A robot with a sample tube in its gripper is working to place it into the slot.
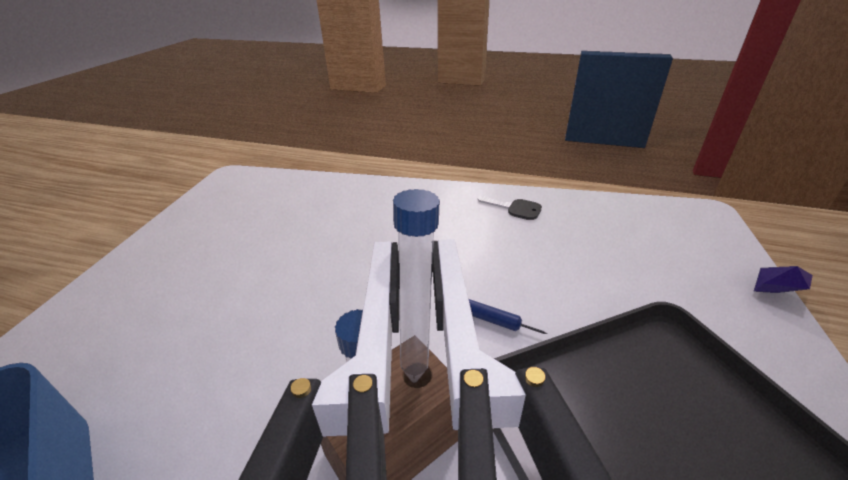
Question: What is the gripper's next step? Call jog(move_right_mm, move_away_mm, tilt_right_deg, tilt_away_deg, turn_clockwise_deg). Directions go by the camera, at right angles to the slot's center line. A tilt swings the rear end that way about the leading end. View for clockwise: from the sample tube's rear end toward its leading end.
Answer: jog(1.6, 2.5, -3, -2, 0)
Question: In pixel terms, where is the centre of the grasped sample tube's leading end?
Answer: [414, 379]
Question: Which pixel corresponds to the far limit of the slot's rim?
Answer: [416, 362]
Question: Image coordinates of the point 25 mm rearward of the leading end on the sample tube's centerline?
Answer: [414, 341]
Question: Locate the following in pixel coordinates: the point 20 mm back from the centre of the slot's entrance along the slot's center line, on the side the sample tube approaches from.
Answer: [415, 346]
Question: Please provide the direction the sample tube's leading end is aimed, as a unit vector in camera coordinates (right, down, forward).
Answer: [-0.02, 0.82, 0.57]
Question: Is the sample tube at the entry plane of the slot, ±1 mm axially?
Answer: yes
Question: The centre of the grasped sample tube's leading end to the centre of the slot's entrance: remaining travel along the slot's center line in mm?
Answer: 0.2 mm
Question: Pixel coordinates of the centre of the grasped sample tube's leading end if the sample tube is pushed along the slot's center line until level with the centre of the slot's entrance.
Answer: [414, 379]
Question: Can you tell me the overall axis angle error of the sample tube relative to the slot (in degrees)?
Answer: 4°
